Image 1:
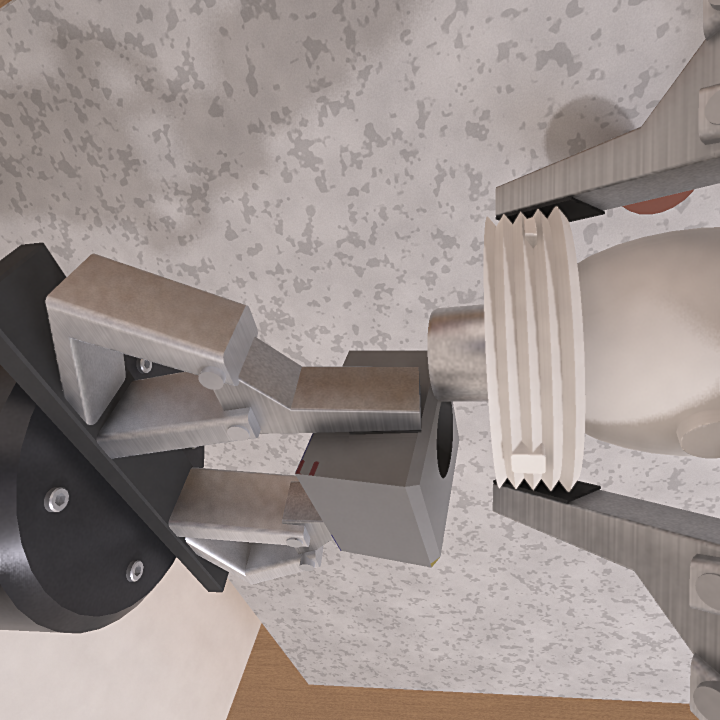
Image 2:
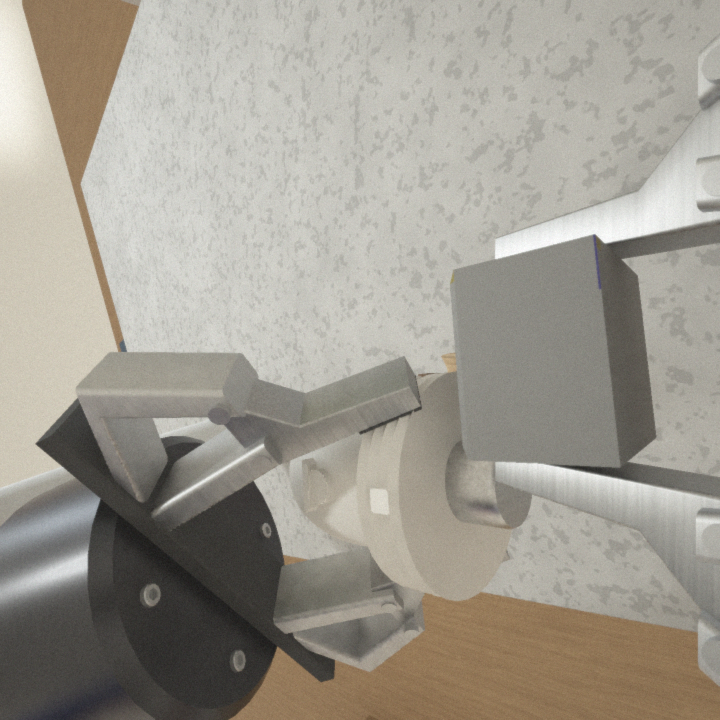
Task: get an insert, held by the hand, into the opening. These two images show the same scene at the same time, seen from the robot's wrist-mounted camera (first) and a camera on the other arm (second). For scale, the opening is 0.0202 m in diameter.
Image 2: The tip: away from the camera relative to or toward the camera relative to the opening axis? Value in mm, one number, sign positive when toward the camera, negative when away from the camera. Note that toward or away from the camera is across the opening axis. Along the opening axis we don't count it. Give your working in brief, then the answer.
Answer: Image 2: tip at (514, 483), opening at (504, 374)
Image 1: tip at (436, 355), opening at (445, 435)
Let g be the gap along the axis, d the offset away from image 2's camera, and s the offset downward in image 2
s ≈ 23.7 mm
In image 2 it looks 0.1 mm out along the axis: 0.93 g - 0.37 d + 0.05 s = 0.1
In image 1 it looks -16.3 mm across the axis (down is positive): -0.85 d - 0.53 s = -16.3
Solving: g = 0.6 mm, d = 4.4 mm
Answer: -4.4
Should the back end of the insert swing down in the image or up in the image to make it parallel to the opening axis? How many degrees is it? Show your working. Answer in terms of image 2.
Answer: Tip at (514, 483)
50 mm back along its center line: (353, 471)
If it were straight, that would be at (346, 470)
The difference has a component of 1.4 px down in the image
At about 3.49 px/mm, that's 1.4 / 3.49 = 0.4 mm
Its back end leans asin(0.4 / 50) = 0° that way
Answer: 0°
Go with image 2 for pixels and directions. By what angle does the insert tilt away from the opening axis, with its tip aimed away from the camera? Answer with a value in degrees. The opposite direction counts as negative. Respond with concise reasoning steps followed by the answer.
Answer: Tip at (514, 483)
50 mm back along its center line: (353, 471)
If it were straight, that would be at (346, 470)
The difference has a component of 7.2 px away from the camera
At about 2.26 px/mm, that's 7.2 / 2.26 = 3.2 mm
Its back end leans asin(3.2 / 50) = 4° that way, so its tip points toward the camera
Answer: -4
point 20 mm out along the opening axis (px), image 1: (535, 441)
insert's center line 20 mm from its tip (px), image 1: (539, 350)
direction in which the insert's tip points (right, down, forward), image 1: [-0.94, 0.04, 0.34]
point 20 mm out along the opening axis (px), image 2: (426, 381)
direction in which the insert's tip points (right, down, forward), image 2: [0.72, -0.11, -0.68]
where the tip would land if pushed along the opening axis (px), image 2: (518, 483)
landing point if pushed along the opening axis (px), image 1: (432, 355)
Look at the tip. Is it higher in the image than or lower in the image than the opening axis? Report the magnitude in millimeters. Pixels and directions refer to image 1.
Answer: higher, 17.7 mm
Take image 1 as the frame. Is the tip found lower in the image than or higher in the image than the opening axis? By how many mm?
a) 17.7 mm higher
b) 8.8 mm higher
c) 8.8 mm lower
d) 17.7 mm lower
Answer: a
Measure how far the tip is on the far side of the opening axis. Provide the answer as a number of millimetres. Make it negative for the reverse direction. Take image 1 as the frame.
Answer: -16.4
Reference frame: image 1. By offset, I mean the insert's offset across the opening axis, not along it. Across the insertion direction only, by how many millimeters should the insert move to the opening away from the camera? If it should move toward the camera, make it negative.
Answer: +16.4 mm
